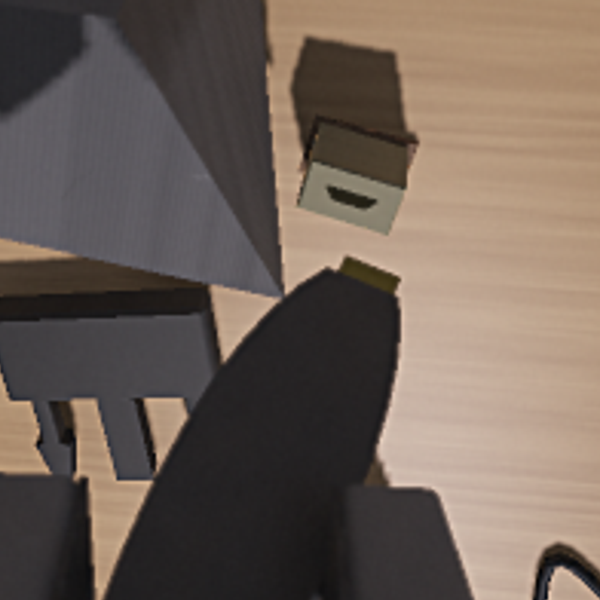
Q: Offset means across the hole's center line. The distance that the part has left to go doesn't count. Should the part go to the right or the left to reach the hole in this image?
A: The left

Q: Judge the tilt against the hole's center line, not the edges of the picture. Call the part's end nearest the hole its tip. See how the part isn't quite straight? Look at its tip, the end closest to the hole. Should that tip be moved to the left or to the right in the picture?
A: Left

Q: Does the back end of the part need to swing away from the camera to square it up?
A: No

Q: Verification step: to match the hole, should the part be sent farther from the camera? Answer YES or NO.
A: YES
